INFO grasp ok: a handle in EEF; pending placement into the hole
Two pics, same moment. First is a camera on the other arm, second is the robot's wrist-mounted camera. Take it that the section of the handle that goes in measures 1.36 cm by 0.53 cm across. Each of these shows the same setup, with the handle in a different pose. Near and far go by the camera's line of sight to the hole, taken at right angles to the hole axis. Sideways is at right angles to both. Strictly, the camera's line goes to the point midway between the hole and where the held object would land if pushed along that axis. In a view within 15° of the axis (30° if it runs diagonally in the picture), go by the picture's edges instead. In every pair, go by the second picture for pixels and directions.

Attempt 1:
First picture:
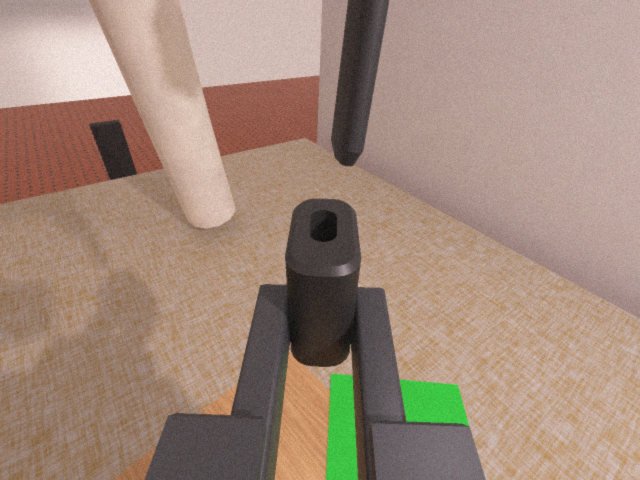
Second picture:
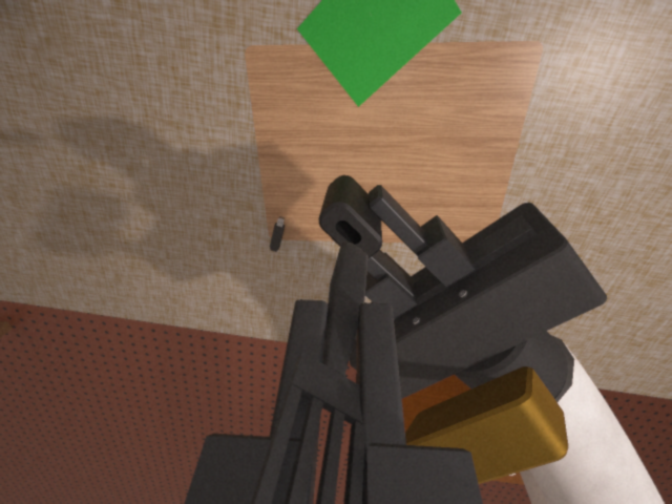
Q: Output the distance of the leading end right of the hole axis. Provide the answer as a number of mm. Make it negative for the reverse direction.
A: +3.7
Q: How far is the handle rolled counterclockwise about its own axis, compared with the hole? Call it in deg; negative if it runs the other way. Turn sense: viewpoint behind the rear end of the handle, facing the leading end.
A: +14
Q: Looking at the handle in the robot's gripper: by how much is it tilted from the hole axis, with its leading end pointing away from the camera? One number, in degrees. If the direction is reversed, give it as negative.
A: +9
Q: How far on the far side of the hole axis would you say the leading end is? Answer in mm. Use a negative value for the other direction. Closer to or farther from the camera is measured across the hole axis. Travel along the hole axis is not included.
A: -2.7
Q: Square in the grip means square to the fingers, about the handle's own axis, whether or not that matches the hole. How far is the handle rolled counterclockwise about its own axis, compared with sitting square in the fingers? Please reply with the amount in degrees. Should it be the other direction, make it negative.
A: -31
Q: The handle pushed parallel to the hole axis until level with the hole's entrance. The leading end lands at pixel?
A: (356, 228)
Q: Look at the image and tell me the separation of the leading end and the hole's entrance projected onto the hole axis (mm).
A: 19.5 mm

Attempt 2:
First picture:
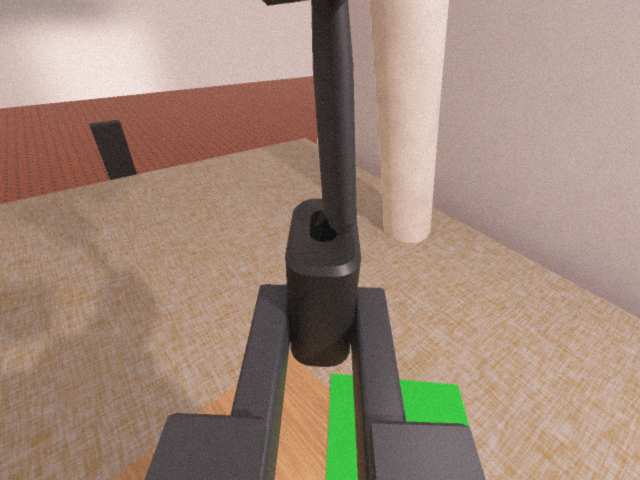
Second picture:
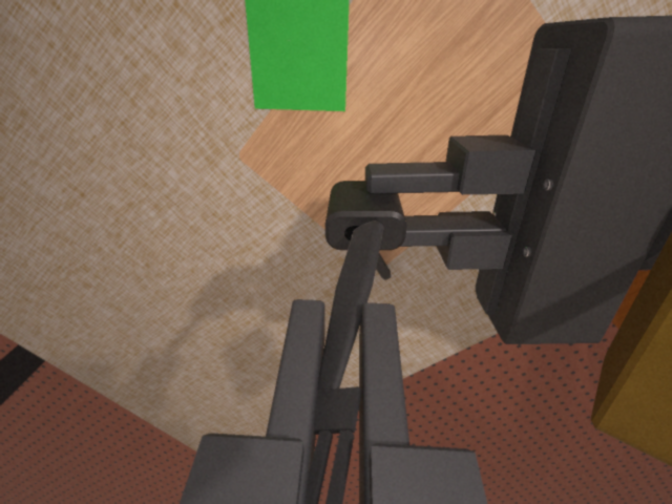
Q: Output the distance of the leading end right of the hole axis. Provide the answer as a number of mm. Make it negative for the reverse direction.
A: +3.3
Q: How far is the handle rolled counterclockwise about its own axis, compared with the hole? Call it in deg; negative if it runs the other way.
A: +26
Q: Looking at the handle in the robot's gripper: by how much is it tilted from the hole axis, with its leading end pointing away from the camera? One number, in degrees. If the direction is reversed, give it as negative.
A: -5
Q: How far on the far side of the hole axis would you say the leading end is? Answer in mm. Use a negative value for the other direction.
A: -4.3
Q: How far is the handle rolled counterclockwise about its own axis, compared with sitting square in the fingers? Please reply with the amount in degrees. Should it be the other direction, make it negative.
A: +29
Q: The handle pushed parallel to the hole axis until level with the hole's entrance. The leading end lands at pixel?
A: (369, 224)
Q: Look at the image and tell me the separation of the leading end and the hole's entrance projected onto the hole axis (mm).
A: 0.9 mm

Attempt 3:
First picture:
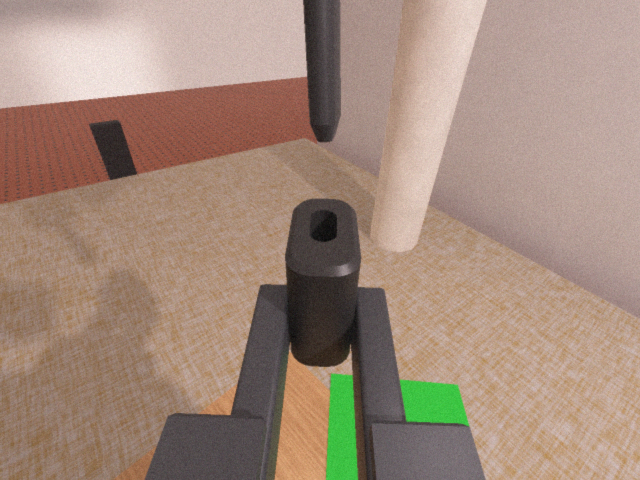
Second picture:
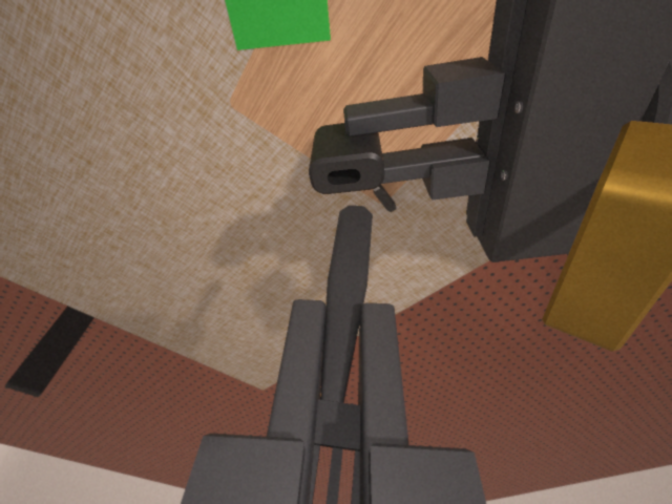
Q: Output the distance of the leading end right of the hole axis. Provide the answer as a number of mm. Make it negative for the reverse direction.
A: +5.4
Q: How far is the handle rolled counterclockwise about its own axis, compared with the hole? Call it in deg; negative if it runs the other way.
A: -9
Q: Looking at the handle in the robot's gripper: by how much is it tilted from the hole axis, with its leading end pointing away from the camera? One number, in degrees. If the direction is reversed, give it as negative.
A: -4
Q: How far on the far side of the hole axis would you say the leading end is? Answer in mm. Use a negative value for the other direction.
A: -0.7
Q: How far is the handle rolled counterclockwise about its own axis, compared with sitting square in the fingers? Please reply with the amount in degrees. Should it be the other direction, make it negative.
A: 0
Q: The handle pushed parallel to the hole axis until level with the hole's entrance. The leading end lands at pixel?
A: (355, 175)
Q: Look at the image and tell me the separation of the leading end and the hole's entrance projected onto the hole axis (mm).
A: 26.8 mm

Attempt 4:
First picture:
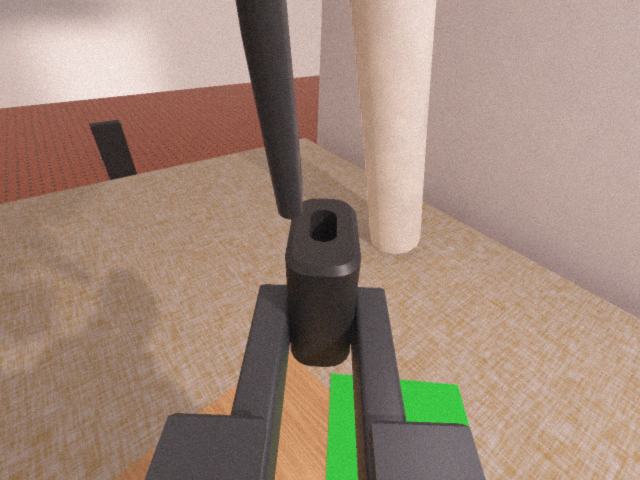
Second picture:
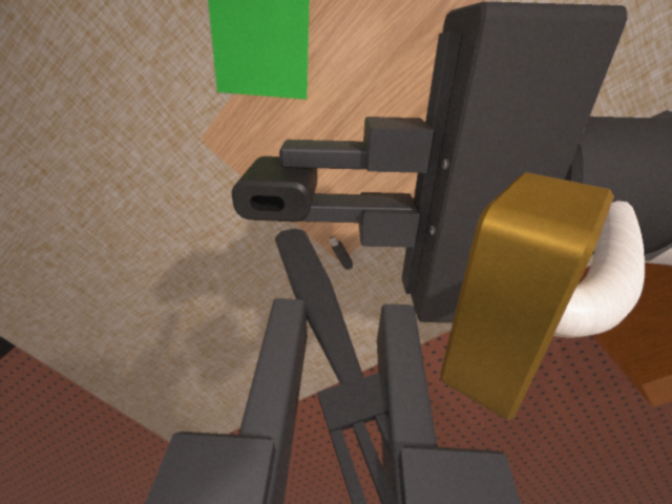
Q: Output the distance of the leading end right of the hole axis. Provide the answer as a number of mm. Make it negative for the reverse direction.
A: +13.7
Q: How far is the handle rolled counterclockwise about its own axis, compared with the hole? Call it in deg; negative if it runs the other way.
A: +3
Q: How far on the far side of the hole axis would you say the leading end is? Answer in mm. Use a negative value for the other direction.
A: +1.8
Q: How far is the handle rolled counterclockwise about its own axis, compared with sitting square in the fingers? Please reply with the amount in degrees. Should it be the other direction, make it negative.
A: +3
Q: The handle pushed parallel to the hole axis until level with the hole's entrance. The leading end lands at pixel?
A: (293, 219)
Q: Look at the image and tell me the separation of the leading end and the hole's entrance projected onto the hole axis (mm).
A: 13.1 mm
